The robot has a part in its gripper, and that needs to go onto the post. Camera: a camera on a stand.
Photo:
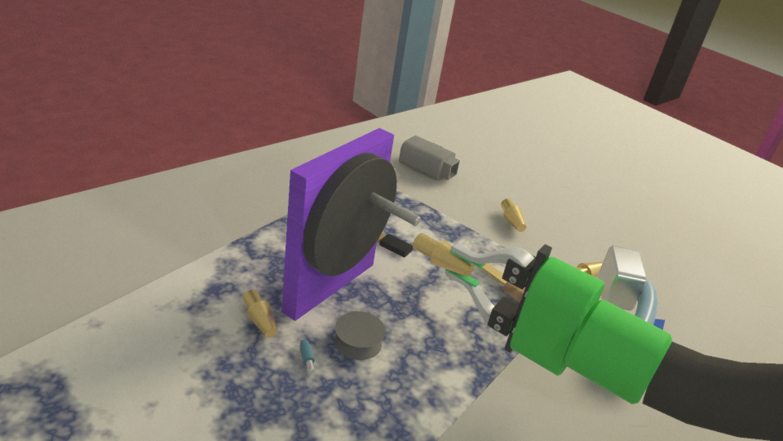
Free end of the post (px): (418, 221)
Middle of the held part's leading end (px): (417, 240)
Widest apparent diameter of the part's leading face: 18 px
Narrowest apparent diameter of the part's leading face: 7 px
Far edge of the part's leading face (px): (420, 242)
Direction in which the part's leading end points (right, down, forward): [-0.78, -0.44, 0.44]
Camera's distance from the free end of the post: 52.5 cm
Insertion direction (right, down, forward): [-0.79, -0.43, 0.43]
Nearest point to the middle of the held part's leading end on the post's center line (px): (433, 229)
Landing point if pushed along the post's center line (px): (402, 232)
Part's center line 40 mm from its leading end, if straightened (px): (460, 264)
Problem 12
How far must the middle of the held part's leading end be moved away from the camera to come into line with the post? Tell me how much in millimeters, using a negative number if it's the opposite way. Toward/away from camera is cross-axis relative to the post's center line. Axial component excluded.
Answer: 17.8
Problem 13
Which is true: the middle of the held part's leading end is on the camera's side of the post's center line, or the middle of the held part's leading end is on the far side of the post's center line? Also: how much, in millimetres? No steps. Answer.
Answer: Camera's side, 17.8 mm
